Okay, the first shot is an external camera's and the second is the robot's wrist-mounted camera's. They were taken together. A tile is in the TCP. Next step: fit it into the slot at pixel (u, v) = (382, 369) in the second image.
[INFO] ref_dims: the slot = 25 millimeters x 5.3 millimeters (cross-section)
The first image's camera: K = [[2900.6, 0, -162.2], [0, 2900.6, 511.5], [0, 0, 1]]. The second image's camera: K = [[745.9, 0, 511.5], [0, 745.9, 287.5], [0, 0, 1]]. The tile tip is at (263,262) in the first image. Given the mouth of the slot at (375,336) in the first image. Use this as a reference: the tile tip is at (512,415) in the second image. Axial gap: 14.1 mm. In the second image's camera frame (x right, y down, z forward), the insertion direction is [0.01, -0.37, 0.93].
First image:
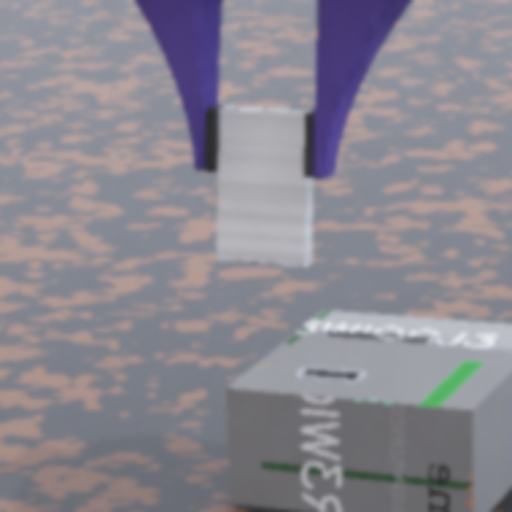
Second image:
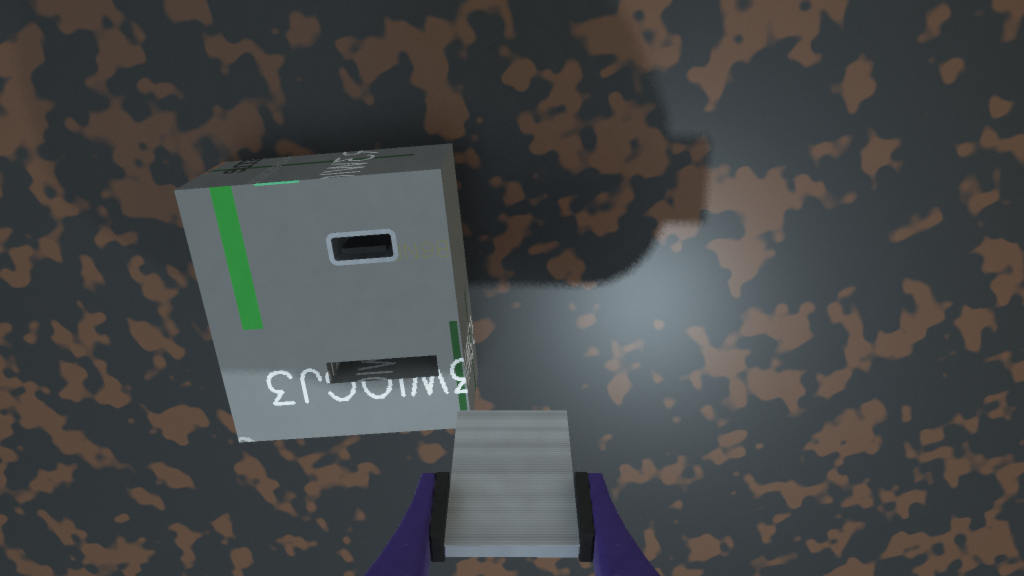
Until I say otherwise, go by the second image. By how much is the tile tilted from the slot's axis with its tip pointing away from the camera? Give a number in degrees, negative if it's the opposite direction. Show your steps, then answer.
If it were straight, the tile would be seen about 32° from end-on
It's seen about 40° from end-on
Its back end leans 40 - 32 = 8° further from the camera, so its tip points nearer to the camera
Answer: -8
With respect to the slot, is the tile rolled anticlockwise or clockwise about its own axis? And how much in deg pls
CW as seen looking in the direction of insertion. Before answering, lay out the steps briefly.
Across its tip, its midline runs from (457,415) to (566,415)
Matched to the slot, that would run from (458,419) to (566,411)
So it's rolled about 5° clockwise
Answer: 5° clockwise
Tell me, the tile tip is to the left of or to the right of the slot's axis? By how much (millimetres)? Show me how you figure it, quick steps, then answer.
Tip at (512,415), slot at (382,369)
Gap along the axis ≈ 14.1 mm
Pushed straight in, it lands at (512,382)
Its miss has a component of 130.2 px to the right
Scale that way ≈ 4.44 px/mm
Offset = 130.2 / 4.44 = 29.3 mm
Answer: 29.3 mm right
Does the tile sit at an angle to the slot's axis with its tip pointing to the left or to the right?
left
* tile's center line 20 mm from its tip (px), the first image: (265,176)
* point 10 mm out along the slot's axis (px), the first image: (374,294)
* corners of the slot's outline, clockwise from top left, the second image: (326,362), (436,355), (439,376), (330,383)
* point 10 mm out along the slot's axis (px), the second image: (374,391)
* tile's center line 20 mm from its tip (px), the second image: (512,485)
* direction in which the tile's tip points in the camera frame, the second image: [0.00, -0.50, 0.87]
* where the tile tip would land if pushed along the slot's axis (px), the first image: (264,320)
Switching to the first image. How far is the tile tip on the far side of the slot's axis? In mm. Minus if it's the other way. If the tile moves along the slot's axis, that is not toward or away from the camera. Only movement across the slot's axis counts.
15.3
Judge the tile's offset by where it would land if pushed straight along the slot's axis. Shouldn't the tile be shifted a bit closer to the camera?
Yes
